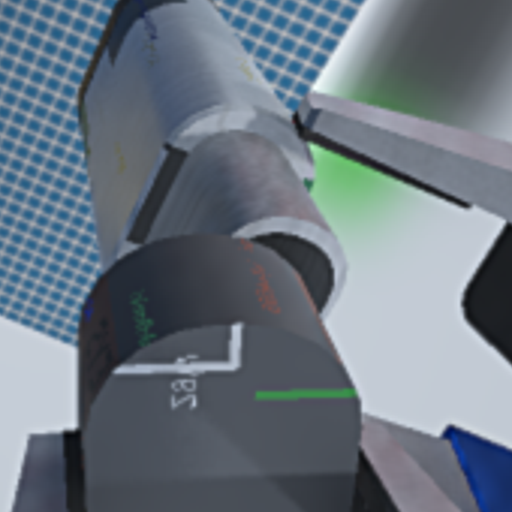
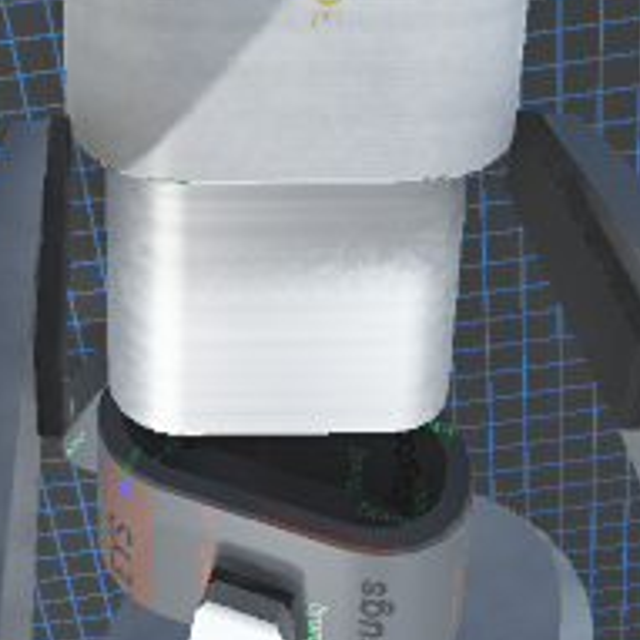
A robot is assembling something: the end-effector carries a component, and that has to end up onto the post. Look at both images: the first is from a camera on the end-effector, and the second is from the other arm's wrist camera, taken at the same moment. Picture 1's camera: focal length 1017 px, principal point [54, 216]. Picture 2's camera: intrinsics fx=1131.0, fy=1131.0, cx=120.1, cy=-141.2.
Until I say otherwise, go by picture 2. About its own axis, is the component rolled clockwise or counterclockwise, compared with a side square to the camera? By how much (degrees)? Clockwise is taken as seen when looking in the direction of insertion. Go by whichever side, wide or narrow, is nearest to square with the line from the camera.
Counterclockwise, 13 deg
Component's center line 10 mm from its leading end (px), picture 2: [275, 527]
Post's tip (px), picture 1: [244, 337]
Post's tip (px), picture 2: [275, 371]

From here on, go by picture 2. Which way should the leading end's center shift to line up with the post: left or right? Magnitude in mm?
Left, 0.4 mm

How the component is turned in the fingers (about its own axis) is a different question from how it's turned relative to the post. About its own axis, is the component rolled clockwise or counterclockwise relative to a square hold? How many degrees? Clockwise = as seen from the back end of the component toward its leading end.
0 deg
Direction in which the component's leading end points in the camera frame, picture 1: [-0.02, -0.43, 0.90]
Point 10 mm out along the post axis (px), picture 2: [271, 481]
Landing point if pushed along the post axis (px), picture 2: [283, 312]
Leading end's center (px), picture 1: [190, 406]
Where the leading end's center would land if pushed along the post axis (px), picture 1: [172, 329]

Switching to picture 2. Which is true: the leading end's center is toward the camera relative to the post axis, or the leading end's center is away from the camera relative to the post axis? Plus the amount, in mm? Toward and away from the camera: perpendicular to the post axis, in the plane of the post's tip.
Away, 6.6 mm

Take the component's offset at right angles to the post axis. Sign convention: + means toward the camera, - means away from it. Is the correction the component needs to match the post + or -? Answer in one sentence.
The correction is +.
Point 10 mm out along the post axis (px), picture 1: [268, 404]
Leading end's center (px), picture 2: [279, 430]

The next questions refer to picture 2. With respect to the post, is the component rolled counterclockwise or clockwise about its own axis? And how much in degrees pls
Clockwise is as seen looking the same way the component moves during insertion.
Counterclockwise, 23 deg
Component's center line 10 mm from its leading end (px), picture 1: [211, 492]

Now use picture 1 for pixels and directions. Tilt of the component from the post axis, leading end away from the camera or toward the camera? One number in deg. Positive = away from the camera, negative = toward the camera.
0
